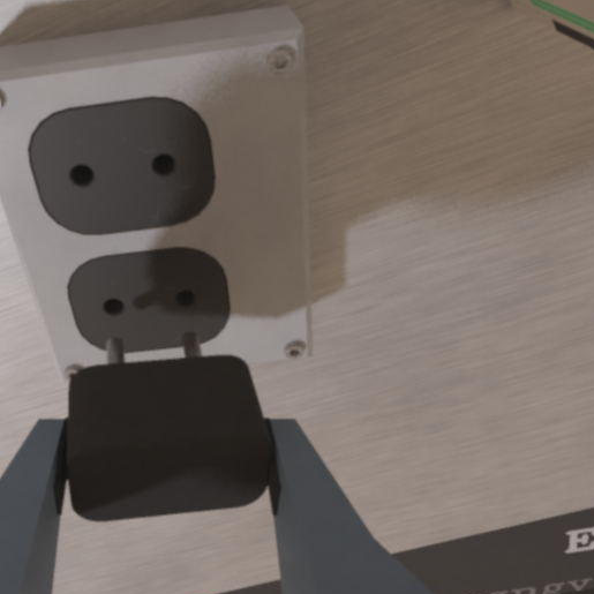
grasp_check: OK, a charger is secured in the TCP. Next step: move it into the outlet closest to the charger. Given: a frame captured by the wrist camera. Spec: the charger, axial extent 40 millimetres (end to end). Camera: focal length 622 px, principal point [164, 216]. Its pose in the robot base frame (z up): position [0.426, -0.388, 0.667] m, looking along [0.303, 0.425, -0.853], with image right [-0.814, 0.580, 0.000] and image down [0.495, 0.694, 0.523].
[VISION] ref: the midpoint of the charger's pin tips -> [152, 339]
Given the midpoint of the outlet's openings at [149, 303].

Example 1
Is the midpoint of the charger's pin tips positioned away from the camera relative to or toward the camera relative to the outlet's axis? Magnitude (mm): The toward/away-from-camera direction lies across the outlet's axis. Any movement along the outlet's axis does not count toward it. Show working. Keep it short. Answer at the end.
Tip at [152, 339], outlet at [149, 303]
Gap along the axis ≈ 8.5 mm
Pushed straight in, it lands at [152, 317]
Its miss has a component of 14.0 px away from the camera
Scale that way ≈ 2.94 px/mm
Offset = 14.0 / 2.94 = 4.8 mm
Answer: Away, 4.8 mm

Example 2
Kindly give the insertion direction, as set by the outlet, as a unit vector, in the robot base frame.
[0.00, 0.00, -1.00]

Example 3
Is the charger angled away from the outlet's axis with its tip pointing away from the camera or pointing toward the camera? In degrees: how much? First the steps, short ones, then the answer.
Tip at [152, 339]
30 mm back along its center line: [165, 438]
If it were straight, that would be at [150, 437]
The difference has a component of 2.1 px away from the camera
At about 3.14 px/mm, that's 2.1 / 3.14 = 0.7 mm
Its rear end leans asin(0.7 / 30) = 1° that way, so its tip points toward the camera
Answer: Toward, 1°

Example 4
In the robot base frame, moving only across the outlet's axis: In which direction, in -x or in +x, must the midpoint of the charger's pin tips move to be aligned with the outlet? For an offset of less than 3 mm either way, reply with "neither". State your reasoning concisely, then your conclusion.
Move right ≈ -1.0 mm, along [-0.79, 0.61, 0.00]
Move away from the camera ≈ -4.7 mm, along [0.61, 0.79, 0.00]
x: -1.0 × -0.79 + -4.7 × 0.61 = -2.1 mm
Answer: neither

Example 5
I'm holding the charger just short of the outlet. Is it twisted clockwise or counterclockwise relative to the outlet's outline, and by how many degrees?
Clockwise, 8 degrees.

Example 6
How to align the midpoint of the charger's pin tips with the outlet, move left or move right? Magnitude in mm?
Left, 1.0 mm

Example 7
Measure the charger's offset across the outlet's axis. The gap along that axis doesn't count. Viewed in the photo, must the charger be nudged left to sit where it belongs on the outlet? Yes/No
Yes
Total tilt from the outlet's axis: 7°
